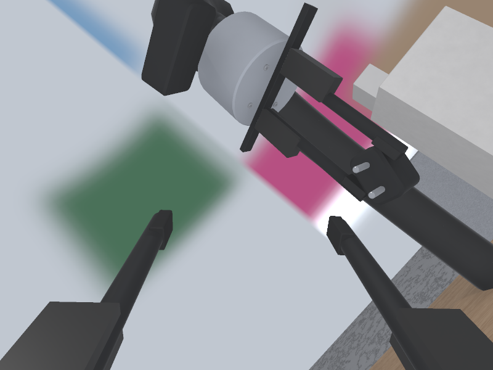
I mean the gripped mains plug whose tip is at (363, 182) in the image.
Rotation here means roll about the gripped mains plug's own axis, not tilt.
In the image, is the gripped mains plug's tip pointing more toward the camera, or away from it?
toward
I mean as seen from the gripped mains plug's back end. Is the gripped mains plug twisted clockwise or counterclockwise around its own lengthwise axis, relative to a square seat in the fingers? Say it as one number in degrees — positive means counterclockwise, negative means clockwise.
20
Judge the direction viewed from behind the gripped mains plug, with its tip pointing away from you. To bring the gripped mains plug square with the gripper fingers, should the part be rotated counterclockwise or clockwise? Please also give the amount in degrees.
clockwise, 20°
